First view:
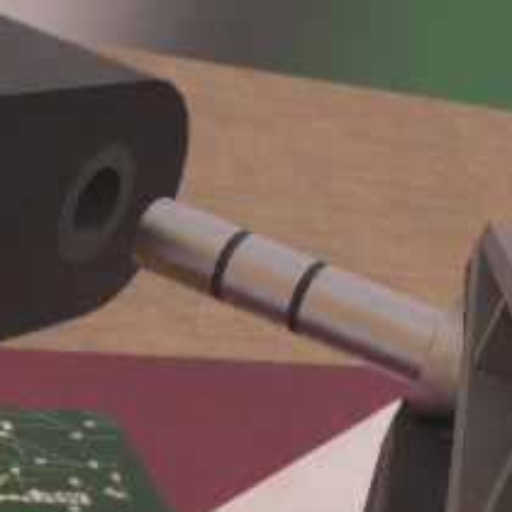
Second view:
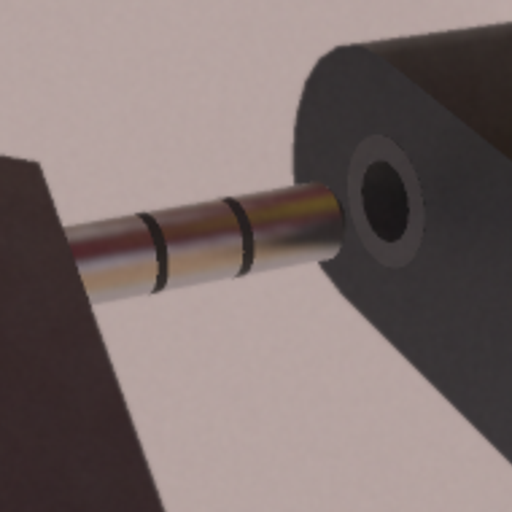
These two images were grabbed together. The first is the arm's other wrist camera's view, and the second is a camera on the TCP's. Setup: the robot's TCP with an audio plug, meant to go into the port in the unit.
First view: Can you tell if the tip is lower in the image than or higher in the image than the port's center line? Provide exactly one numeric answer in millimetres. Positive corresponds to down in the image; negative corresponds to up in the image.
0.3

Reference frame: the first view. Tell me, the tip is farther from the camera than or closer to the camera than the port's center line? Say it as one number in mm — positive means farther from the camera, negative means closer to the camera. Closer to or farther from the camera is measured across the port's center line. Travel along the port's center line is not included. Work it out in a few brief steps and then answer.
The first view: tip at (144, 228), port at (96, 203)
The second view: tip at (331, 218), port at (385, 201)
Let g be the gap along the axis, d the offset away from the first view's camera, and s the offset downward in the first view
s ≈ 0.3 mm
In the first view it looks 4.7 mm out along the axis: 0.88 g + 0.47 d = 4.7
In the second view it looks 0.6 mm across the axis (down is positive): -0.81 d - 0.58 s = 0.6
Solving: g = 5.9 mm, d = -1.0 mm
Answer: -1.0
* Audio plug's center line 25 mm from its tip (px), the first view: (395, 334)
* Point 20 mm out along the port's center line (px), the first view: (288, 286)
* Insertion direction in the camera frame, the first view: [-0.89, -0.31, 0.34]
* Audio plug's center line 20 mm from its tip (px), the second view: (109, 260)
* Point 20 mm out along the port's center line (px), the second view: (170, 239)
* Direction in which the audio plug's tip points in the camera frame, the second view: [0.92, -0.14, 0.38]
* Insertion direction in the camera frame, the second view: [0.92, -0.13, 0.38]
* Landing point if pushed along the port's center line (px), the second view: (392, 207)
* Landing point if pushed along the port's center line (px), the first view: (89, 204)
